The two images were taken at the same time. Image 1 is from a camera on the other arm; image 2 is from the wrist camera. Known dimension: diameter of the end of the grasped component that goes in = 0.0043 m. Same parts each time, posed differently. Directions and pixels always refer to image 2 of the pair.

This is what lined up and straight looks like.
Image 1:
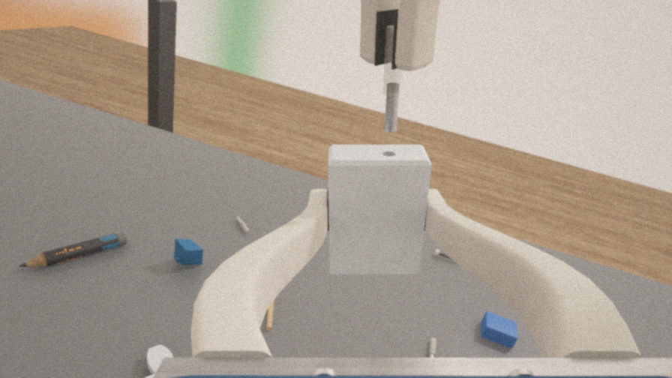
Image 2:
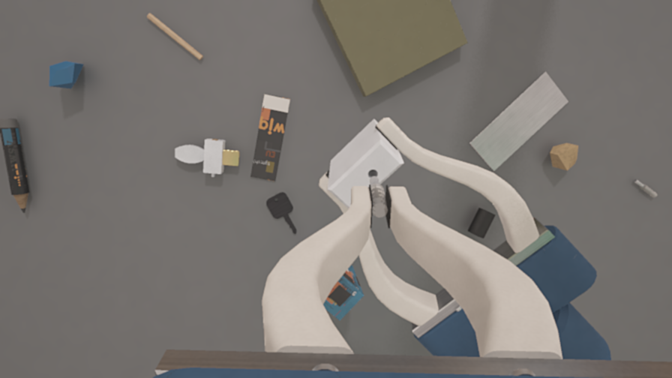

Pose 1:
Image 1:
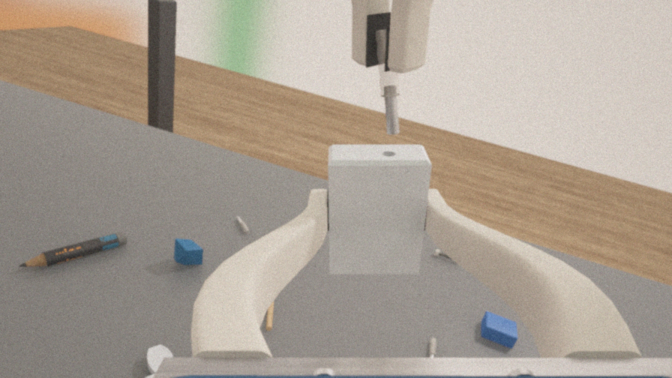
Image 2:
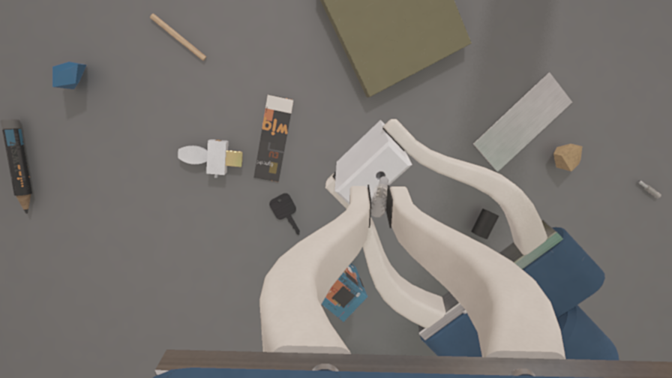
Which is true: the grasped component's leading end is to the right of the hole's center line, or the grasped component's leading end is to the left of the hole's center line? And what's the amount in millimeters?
Right, 1.1 mm

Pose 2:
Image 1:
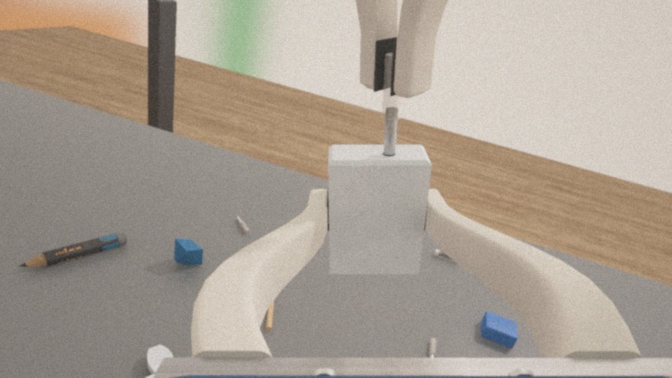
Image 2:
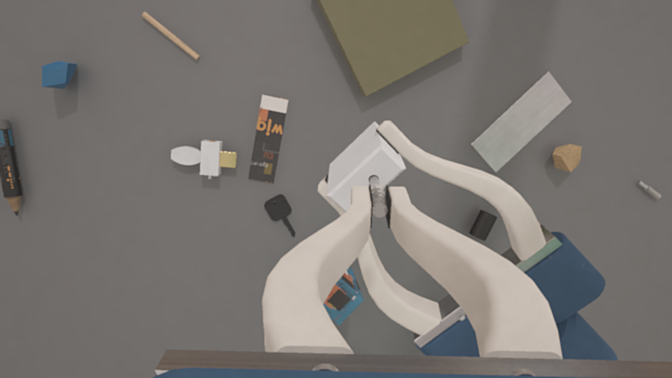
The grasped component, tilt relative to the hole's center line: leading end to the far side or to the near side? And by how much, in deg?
0 degrees
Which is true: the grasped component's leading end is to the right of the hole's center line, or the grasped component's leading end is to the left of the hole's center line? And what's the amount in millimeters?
Right, 0.2 mm
